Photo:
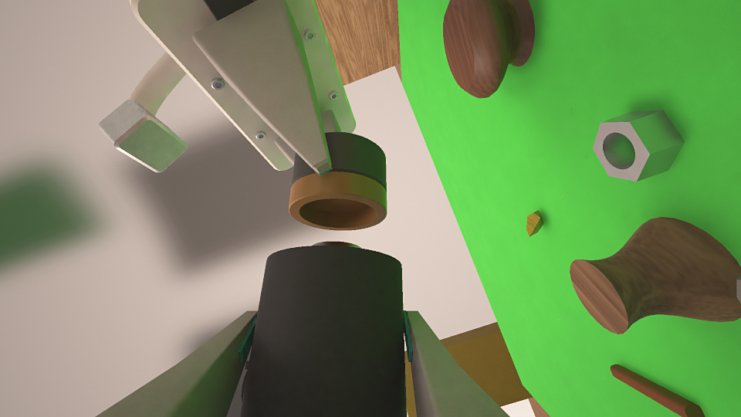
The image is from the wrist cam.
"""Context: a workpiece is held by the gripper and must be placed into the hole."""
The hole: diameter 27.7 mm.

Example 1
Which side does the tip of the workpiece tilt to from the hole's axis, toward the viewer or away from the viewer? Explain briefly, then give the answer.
If it were straight, the workpiece would be seen about 75° from end-on
It's seen about 72° from end-on
Its rear end leans 75 - 72 = 3° toward the viewer, so its tip points away from the viewer
=> away

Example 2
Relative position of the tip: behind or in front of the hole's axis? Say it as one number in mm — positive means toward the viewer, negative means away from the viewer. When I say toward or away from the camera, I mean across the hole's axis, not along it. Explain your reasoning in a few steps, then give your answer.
Tip at (336, 249), hole at (338, 215)
Gap along the axis ≈ 9.0 mm
Pushed straight in, it lands at (337, 228)
Its miss has a component of 13.3 px away from the viewer
Scale that way ≈ 0.92 px/mm
Offset = 13.3 / 0.92 = 14.5 mm
=> -14.5

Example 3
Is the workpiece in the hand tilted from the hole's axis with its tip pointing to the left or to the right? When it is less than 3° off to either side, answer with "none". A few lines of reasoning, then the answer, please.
Tip at (336, 249)
50 mm back along its center line: (326, 400)
If it were straight, that would be at (329, 399)
The difference has a component of 2.6 px to the left
At about 3.13 px/mm, that's 2.6 / 3.13 = 0.8 mm
Its rear end leans asin(0.8 / 50) = 1° that way, so its tip points to the right
=> none

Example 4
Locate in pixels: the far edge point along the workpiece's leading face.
(336, 257)

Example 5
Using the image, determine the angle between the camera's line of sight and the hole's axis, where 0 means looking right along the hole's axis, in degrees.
68°

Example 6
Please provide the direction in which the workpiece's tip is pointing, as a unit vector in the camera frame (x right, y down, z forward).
[0.01, -0.90, 0.43]

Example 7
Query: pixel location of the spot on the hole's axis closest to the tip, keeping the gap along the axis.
(337, 238)
